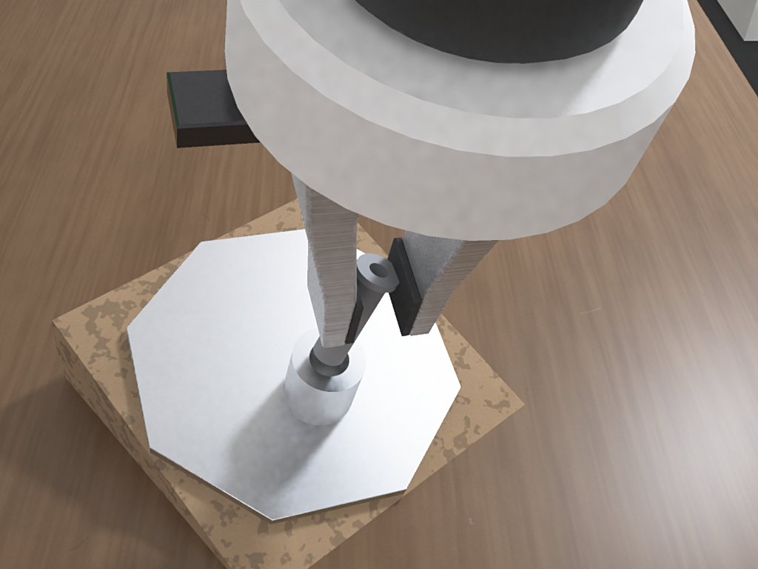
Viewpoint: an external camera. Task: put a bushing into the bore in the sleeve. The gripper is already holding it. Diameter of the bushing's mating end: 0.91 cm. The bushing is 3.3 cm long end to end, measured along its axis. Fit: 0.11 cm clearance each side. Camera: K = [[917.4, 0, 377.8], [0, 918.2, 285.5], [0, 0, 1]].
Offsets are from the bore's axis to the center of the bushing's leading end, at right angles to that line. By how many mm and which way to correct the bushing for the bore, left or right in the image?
1 mm right
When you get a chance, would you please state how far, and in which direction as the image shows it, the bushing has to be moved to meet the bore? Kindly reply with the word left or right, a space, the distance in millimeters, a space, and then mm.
right 1 mm
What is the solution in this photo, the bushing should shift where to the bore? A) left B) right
B
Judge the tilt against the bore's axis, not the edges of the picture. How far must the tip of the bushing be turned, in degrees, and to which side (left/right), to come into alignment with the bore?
10 degrees, right
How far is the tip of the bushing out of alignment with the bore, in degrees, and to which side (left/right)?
10 degrees, left
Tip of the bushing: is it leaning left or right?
Left.
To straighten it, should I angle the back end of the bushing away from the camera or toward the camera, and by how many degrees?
Toward the camera, 17 degrees
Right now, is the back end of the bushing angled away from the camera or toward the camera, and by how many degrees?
Away from the camera, 17 degrees
